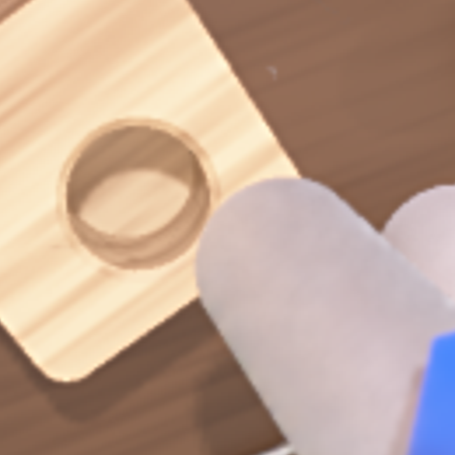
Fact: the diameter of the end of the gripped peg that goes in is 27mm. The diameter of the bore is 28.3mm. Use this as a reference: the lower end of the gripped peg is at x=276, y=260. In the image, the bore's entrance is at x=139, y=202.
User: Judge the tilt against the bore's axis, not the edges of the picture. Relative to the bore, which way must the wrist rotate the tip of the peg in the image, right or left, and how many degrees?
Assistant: Right, 4 degrees

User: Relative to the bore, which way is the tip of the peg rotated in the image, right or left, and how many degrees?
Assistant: Left, 4 degrees

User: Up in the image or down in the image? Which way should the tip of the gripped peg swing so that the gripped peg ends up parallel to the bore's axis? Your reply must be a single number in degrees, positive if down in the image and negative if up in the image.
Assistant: +1

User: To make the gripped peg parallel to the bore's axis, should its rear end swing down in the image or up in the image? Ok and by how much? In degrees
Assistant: up, 1°

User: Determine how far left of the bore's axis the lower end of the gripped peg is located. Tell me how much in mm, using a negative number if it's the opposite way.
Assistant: -16.0

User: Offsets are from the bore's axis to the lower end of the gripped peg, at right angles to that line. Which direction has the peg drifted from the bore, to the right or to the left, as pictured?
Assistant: It has drifted to the right.

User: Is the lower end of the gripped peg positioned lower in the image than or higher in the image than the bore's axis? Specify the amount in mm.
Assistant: higher, 5.0 mm

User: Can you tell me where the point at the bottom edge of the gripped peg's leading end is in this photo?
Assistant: x=276, y=330

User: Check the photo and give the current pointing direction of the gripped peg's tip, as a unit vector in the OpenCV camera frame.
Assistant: [-0.25, -0.48, 0.84]

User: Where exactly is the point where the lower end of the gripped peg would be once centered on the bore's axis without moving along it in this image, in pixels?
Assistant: x=176, y=297

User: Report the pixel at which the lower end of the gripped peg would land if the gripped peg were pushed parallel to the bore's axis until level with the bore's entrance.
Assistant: x=220, y=172

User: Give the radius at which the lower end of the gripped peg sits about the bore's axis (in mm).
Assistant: 16.8 mm
